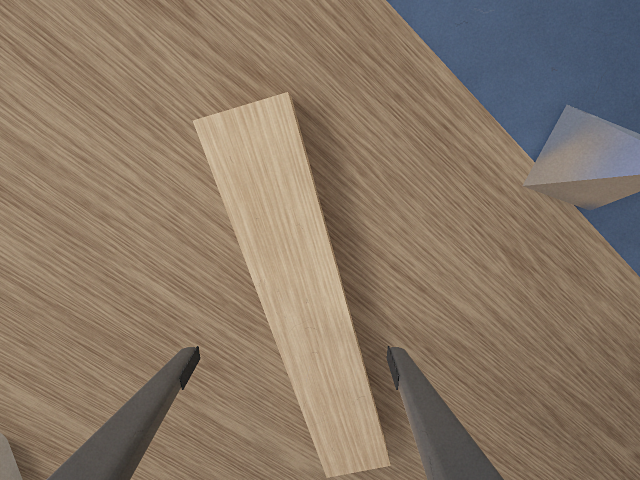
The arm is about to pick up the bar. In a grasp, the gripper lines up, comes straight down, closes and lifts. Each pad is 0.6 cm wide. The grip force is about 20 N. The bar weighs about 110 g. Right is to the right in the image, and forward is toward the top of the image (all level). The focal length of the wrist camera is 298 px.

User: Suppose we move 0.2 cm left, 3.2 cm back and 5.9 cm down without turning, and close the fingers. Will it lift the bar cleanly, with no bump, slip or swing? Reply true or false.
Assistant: true

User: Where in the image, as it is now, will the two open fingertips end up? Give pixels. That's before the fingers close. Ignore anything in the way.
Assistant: (241, 330) and (359, 330)

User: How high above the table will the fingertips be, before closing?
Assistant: 0.8 cm

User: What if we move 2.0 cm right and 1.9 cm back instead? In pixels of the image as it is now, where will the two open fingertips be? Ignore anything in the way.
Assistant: (254, 392) and (432, 392)

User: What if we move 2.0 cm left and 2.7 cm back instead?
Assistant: (159, 408) and (334, 408)

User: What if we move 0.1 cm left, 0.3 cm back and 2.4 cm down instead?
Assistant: (218, 322) and (372, 322)

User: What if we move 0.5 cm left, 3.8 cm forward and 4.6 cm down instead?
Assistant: (215, 224) and (361, 224)

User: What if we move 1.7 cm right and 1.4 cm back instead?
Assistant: (247, 381) and (427, 381)

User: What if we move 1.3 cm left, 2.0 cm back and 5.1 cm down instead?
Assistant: (215, 321) and (342, 321)

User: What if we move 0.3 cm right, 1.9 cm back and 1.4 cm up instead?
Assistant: (199, 424) and (400, 424)

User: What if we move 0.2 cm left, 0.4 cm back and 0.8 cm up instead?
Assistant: (188, 376) and (386, 376)
